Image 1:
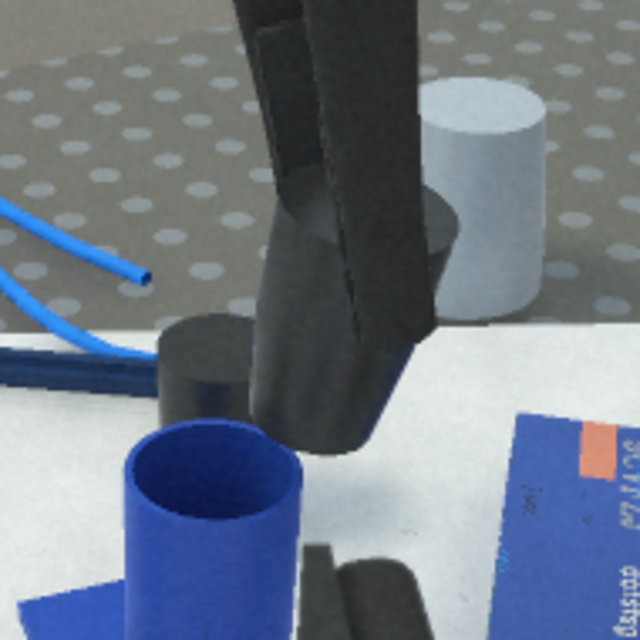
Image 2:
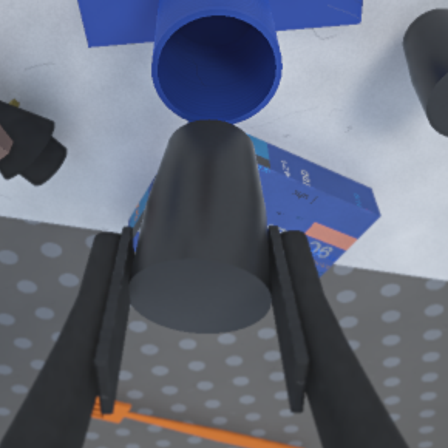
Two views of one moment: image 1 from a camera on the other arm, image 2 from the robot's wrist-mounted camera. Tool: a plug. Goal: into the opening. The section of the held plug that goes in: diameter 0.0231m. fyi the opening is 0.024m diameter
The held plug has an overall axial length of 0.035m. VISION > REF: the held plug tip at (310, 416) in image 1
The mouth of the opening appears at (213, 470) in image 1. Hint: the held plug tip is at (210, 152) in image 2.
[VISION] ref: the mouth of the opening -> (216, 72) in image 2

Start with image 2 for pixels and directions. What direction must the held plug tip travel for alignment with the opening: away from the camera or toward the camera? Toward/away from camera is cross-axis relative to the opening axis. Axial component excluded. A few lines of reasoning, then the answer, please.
Image 2: leading end at (210, 152), opening at (216, 72)
Image 1: leading end at (310, 416), opening at (213, 470)
Let g be the gap along the axis, d the offset away from image 2's camera, and s the offset to the right in image 2
s ≈ -1.9 mm
In image 2 it looks 16.2 mm out along the axis: 0.49 g + 0.87 d + 0.01 s = 16.2
In image 1 it looks 8.2 mm out along the axis: 0.81 g + 0.2 d + 0.56 s = 8.2
Solving: g = 7.9 mm, d = 14.2 mm
Answer: toward
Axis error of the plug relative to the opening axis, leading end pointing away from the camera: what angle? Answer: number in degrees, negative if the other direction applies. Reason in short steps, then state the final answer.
If it were straight, the plug would be seen about 37° from end-on
It's seen about 45° from end-on
Its rear end leans 45 - 37 = 8° away from the camera, so its leading end points toward the camera
Answer: -8
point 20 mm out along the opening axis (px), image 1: (216, 355)
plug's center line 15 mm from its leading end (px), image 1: (334, 331)
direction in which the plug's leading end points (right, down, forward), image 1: [-0.15, 0.77, 0.62]
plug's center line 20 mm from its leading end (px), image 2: (204, 228)
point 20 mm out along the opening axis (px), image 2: (219, 128)
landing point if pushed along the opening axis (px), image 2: (210, 130)
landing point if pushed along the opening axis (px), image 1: (307, 461)
